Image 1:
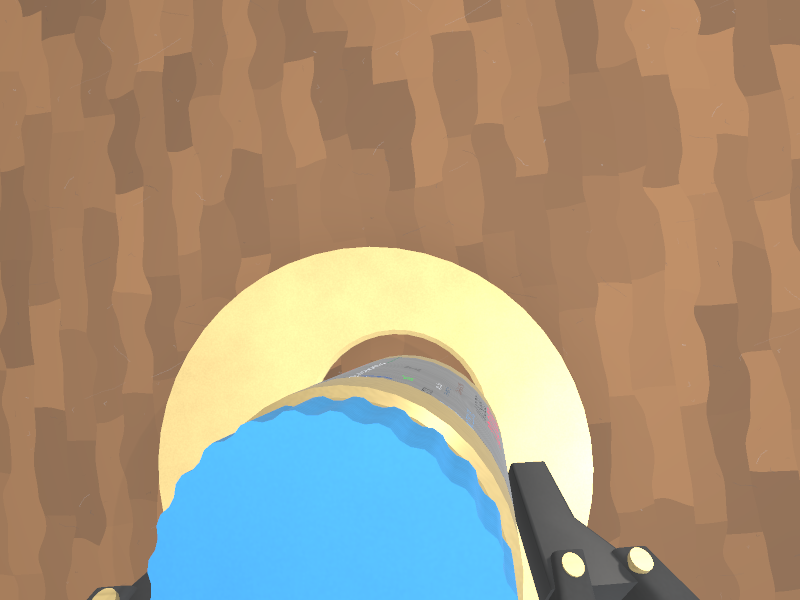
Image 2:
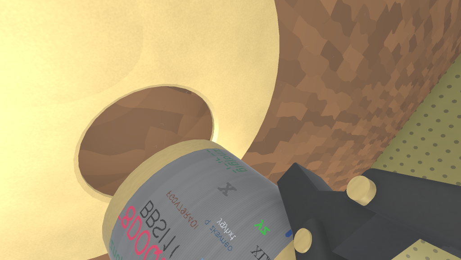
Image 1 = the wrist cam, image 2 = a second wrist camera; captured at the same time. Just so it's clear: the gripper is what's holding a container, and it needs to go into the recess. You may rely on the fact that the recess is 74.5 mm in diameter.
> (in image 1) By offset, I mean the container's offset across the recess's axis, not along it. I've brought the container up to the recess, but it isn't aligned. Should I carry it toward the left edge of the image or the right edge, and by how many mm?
The left edge, 6.5 mm
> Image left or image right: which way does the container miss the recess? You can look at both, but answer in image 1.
Image right
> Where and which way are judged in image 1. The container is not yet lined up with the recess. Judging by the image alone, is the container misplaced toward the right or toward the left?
Toward the right
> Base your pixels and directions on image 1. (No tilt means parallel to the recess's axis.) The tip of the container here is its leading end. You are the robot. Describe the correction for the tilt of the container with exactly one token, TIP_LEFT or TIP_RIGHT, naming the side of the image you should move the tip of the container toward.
TIP_LEFT
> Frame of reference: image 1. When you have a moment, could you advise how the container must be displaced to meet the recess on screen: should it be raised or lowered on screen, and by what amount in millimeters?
Raised, 1.2 mm
